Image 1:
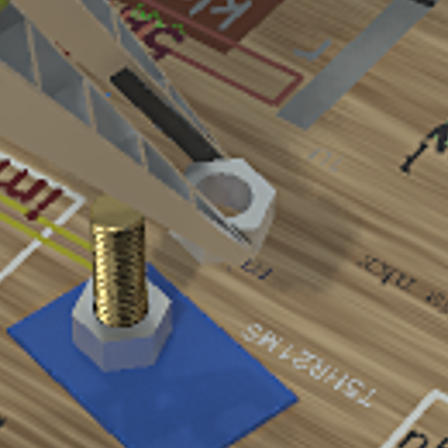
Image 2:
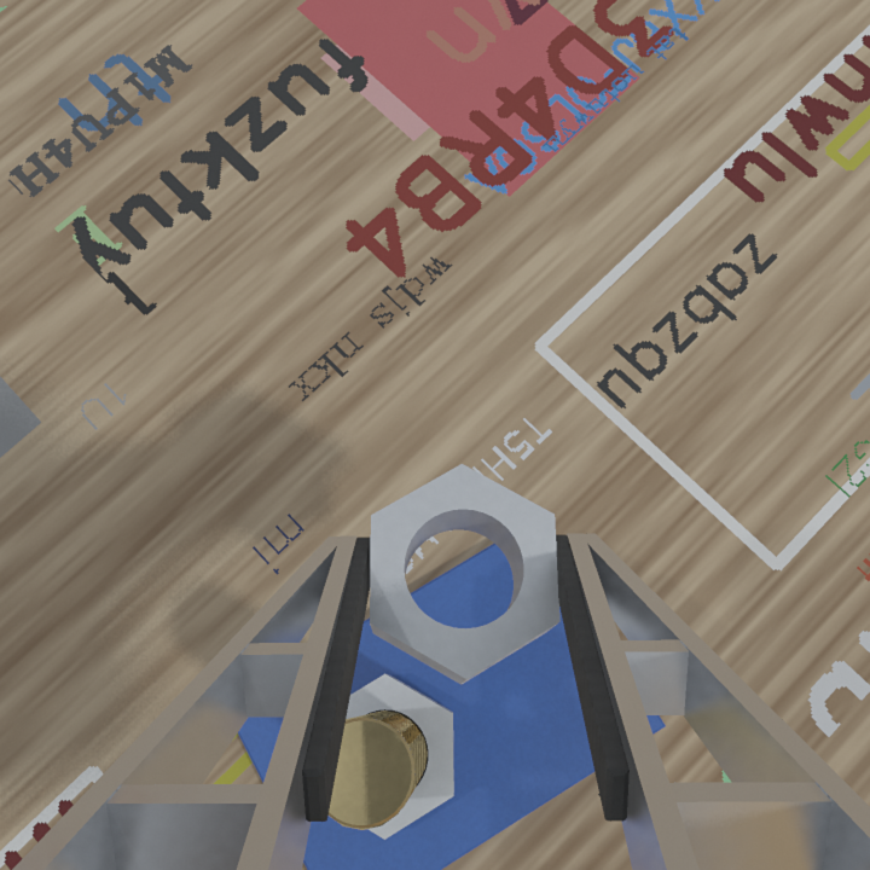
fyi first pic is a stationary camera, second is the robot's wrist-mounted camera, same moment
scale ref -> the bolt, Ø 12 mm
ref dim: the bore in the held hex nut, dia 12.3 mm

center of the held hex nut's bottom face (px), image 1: (220, 227)
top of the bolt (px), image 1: (117, 209)
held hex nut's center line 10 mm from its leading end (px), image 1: (222, 196)
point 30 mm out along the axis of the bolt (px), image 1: (112, 107)
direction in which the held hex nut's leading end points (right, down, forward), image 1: [-0.03, 0.62, 0.79]
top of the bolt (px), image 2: (362, 772)
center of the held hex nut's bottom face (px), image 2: (459, 583)
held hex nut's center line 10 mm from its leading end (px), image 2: (464, 568)
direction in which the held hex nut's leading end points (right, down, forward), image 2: [-0.03, 0.31, 0.95]
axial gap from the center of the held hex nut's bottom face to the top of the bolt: 2 mm
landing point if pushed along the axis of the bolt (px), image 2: (459, 585)
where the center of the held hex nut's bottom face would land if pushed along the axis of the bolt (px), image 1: (220, 235)

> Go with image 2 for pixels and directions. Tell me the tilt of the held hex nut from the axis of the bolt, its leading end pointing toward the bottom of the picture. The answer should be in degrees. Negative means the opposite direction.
2

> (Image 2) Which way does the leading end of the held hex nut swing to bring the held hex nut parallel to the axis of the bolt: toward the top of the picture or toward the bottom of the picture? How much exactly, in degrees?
up, 2°

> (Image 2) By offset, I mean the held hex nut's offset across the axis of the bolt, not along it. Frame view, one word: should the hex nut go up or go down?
down

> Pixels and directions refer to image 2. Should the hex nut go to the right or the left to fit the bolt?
It should go to the left.

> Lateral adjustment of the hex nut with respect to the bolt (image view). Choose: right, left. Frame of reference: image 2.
Left

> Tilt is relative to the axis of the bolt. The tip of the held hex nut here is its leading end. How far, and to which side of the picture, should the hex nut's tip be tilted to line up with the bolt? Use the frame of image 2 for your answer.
3° to the right

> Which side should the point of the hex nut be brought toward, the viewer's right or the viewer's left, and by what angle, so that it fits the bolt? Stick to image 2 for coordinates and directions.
The viewer's right, 3°

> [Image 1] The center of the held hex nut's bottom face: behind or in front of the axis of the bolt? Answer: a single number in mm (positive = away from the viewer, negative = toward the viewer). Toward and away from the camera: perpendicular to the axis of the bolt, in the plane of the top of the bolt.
-8

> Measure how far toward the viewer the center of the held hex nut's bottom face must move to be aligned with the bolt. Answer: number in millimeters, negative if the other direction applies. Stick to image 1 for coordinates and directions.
-8
